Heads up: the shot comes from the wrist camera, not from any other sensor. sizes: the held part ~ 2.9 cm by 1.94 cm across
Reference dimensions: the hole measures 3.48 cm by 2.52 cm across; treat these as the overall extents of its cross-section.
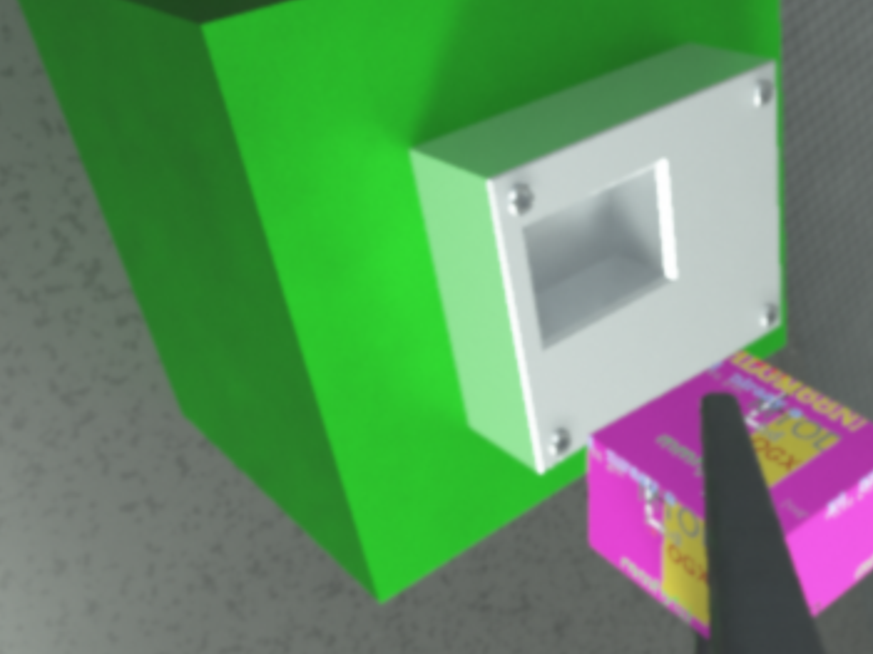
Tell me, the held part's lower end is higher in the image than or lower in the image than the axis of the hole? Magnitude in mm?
Lower, 24.1 mm

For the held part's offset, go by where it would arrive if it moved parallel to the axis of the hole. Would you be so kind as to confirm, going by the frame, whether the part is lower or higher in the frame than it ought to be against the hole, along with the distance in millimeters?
Lower, 24.1 mm

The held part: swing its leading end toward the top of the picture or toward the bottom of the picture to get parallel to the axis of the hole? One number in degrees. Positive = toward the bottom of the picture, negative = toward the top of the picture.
4

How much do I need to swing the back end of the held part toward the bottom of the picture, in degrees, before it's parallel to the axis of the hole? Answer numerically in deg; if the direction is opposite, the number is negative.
-4

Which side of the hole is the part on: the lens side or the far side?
the lens side

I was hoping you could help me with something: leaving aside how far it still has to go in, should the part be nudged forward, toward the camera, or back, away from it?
back

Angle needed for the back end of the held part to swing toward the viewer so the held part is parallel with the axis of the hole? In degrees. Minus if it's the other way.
4

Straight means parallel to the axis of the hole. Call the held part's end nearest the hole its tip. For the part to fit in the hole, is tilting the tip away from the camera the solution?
Yes

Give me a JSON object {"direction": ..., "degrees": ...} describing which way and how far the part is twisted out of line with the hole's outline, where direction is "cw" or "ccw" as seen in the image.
{"direction": "cw", "degrees": 3}

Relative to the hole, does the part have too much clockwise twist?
Yes.

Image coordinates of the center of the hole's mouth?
x=604, y=254

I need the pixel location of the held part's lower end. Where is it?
x=665, y=444

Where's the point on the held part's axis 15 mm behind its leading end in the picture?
x=744, y=497

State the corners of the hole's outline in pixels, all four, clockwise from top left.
x=527, y=228, x=661, y=167, x=670, y=276, x=546, y=343

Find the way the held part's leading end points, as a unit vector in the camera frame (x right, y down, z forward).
[-0.67, -0.42, 0.61]

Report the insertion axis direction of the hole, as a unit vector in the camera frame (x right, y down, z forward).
[-0.67, -0.34, 0.66]

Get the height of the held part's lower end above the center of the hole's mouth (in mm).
59.0 mm

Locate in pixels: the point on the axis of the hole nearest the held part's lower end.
x=842, y=353

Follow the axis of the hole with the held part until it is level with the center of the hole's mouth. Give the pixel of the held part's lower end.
x=434, y=313

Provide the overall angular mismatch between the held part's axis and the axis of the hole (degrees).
5 deg
